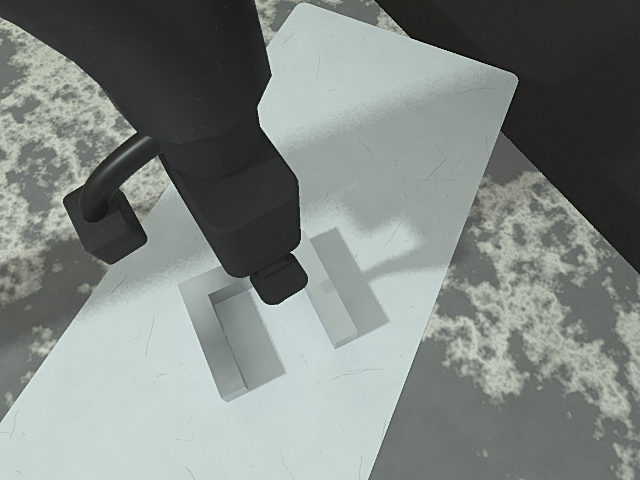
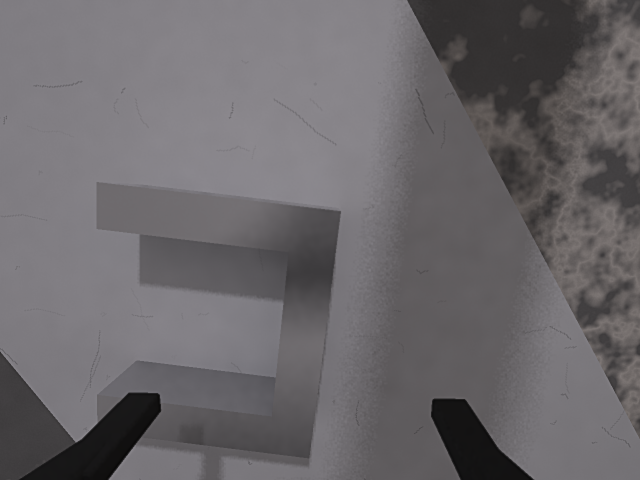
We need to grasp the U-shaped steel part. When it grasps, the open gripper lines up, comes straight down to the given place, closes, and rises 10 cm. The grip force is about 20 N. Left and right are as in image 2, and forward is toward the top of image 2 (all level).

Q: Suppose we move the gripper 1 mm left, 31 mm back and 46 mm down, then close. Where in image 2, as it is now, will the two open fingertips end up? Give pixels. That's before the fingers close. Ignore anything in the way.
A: [216, 392] and [391, 396]

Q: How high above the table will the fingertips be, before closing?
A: 16 mm

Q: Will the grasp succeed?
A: No

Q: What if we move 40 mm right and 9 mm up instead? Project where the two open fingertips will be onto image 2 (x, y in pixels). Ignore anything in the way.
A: [280, 425] and [584, 432]

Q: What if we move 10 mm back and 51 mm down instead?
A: [221, 348] and [393, 351]

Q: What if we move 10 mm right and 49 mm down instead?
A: [238, 331] and [416, 334]
